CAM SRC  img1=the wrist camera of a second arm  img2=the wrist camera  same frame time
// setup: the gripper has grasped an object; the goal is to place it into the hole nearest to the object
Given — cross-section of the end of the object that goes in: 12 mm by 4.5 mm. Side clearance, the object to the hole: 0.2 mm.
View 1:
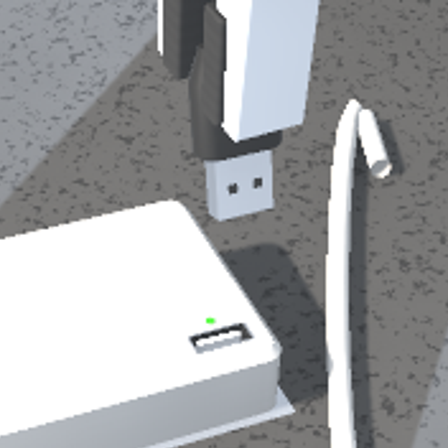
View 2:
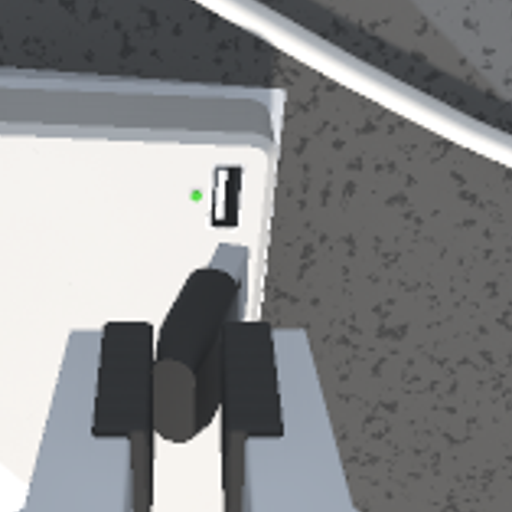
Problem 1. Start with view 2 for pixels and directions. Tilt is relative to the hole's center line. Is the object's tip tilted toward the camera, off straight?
No.

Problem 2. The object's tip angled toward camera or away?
away

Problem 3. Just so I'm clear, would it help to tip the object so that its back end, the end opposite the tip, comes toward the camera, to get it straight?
No

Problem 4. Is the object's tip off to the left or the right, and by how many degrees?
The right, 15.9°

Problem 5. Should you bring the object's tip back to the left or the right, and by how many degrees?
The left, 15.9°

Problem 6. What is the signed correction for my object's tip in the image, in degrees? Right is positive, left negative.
-15.9°

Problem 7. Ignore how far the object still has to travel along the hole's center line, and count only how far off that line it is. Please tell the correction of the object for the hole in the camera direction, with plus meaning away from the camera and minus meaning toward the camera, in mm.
+2.9 mm

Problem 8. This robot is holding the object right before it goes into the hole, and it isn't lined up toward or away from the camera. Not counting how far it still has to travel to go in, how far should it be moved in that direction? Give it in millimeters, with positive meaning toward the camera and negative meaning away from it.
-2.9 mm
